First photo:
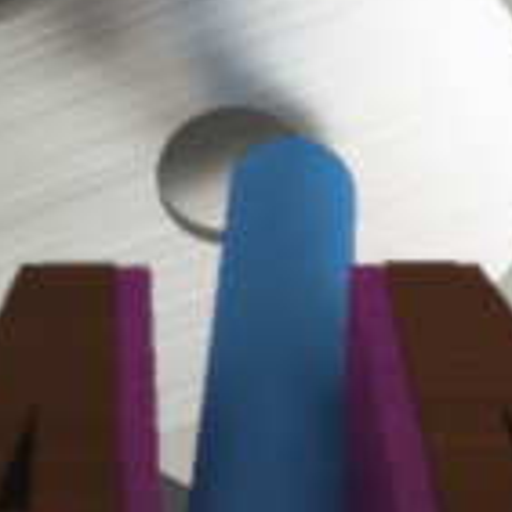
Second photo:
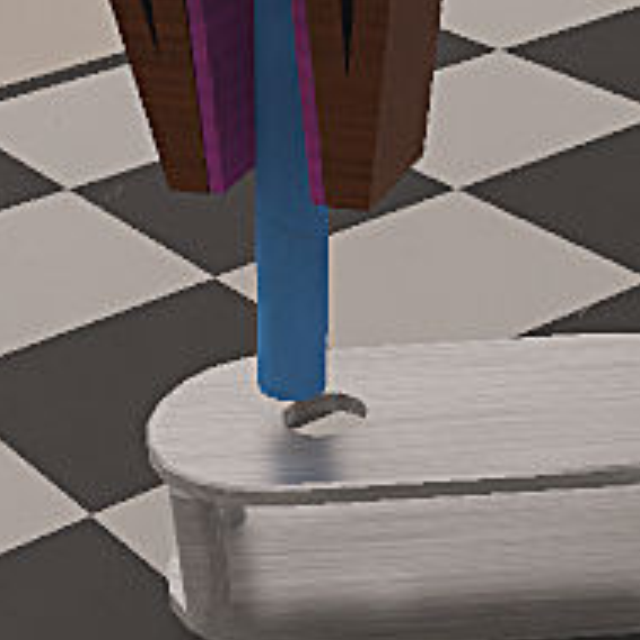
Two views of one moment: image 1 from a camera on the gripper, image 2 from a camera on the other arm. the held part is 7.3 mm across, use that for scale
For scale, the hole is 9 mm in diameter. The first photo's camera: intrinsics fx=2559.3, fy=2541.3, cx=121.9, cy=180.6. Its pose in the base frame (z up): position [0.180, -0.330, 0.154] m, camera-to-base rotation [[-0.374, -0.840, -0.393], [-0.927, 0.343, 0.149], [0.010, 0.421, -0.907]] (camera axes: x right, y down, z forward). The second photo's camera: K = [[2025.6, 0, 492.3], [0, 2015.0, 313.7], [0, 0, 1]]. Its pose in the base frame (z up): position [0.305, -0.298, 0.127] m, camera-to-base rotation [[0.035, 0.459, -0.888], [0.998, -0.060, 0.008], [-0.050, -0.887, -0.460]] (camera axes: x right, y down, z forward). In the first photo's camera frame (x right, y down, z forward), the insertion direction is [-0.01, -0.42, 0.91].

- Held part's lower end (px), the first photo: (292, 195)
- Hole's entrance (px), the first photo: (233, 177)
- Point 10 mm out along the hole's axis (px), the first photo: (242, 254)
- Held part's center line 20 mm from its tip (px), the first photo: (279, 367)
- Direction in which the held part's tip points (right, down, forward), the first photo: [0.09, -0.42, 0.90]
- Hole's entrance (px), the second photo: (324, 413)
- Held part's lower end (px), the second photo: (292, 383)
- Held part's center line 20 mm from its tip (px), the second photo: (292, 213)
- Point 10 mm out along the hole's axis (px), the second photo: (316, 330)
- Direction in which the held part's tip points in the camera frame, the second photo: [-0.05, 0.87, 0.49]
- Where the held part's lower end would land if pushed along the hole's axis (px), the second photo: (295, 411)
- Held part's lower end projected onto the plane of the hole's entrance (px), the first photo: (288, 169)
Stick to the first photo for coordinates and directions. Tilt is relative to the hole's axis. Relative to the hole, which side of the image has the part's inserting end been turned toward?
Right
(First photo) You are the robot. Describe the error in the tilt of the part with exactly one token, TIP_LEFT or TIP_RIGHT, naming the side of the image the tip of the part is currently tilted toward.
TIP_RIGHT
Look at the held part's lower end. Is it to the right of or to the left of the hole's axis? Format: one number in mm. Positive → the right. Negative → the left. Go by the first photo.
+3.2
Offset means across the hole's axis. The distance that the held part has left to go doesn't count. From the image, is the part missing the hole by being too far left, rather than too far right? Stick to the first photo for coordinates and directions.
No
